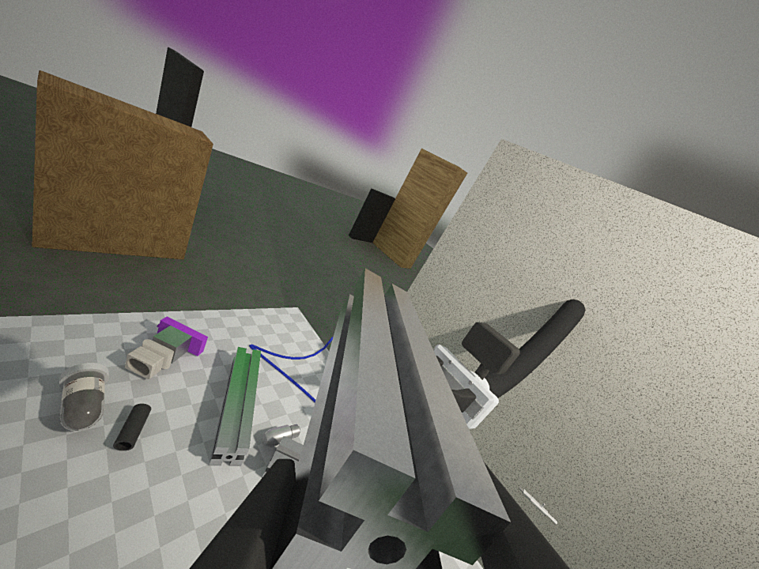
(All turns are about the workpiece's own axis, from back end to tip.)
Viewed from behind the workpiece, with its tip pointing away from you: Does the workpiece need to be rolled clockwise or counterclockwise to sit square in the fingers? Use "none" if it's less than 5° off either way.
Counterclockwise
